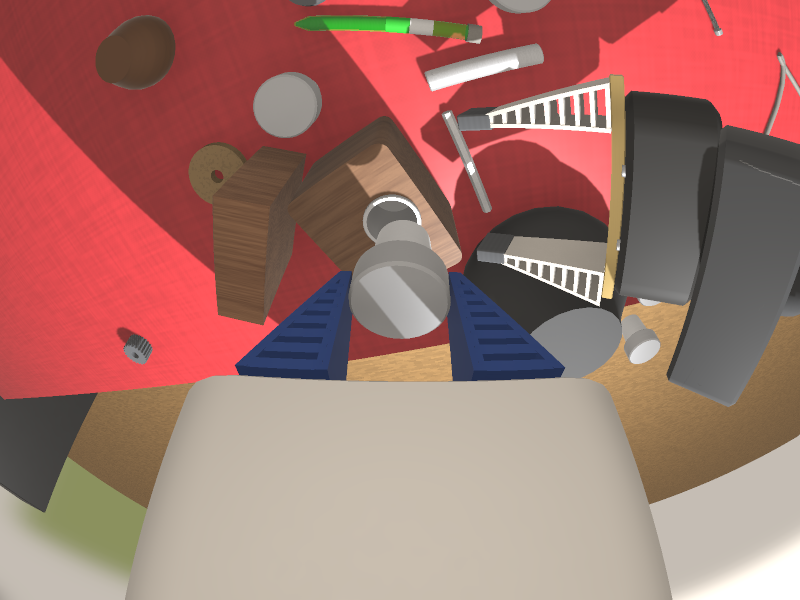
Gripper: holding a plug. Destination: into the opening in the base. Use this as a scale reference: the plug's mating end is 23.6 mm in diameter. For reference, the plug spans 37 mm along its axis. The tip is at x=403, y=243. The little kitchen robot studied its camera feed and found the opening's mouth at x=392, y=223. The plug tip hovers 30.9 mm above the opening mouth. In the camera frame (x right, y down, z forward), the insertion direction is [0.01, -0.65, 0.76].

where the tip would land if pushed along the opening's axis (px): x=403, y=208
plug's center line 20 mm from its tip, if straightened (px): x=403, y=273

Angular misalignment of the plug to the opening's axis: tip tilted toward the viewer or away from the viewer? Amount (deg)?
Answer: 0°
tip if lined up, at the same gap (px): x=390, y=259

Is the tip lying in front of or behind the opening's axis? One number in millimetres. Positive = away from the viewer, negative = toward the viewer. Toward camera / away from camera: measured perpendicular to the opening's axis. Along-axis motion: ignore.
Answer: -8.1

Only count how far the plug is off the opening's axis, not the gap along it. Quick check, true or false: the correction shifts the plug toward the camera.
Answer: False

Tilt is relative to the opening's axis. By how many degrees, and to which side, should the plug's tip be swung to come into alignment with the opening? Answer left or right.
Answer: 2 degrees, left

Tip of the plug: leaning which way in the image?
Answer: Right
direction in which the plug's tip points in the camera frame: [0.05, -0.65, 0.76]
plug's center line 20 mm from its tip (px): x=401, y=273
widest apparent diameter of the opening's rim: 51 px
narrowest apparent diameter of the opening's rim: 44 px
